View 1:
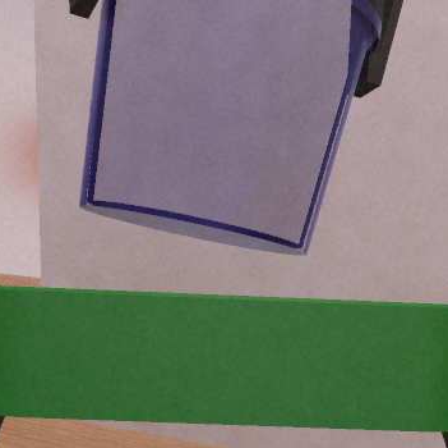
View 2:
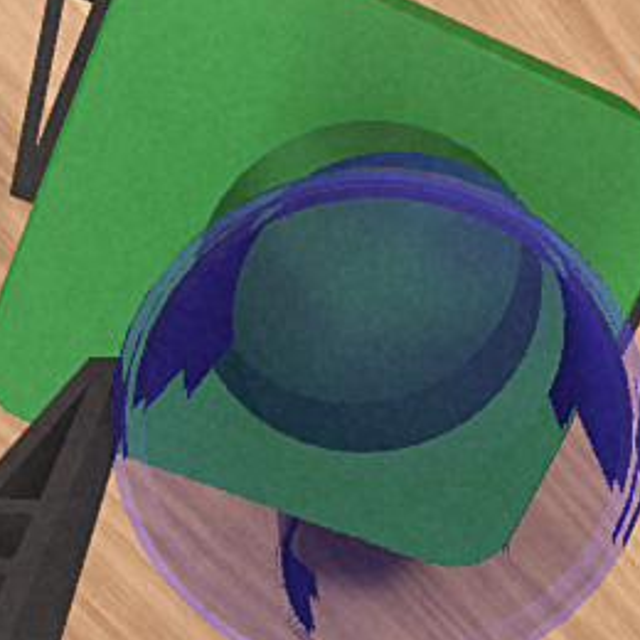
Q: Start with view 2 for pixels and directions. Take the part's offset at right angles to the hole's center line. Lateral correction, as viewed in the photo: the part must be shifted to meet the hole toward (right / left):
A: Left
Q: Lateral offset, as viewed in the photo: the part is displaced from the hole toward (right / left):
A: Right
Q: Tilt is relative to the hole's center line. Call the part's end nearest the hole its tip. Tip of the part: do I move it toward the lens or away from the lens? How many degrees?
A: Toward the lens, 7°
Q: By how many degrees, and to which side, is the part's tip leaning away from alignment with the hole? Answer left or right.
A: 7 degrees, right
